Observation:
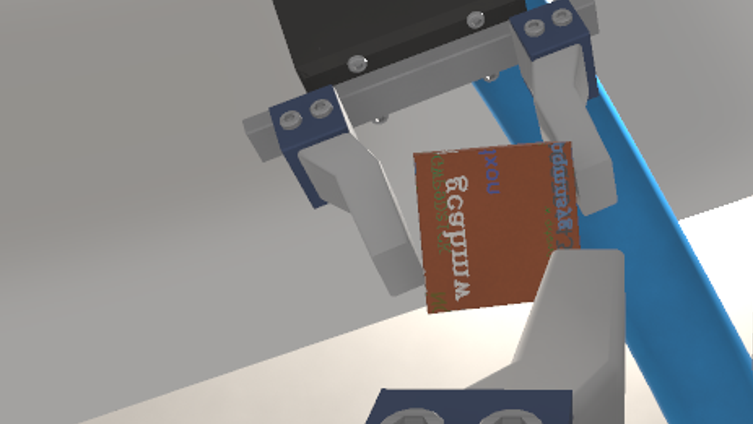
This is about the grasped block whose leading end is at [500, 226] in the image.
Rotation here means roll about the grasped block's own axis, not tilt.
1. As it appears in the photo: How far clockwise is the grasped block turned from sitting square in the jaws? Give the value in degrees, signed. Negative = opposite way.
16.9
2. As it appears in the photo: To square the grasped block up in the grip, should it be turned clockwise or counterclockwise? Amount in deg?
16.9° counterclockwise
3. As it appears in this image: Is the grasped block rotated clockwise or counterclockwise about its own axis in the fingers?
Clockwise
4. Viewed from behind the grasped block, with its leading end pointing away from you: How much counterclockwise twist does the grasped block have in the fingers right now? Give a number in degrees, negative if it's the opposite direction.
16.9
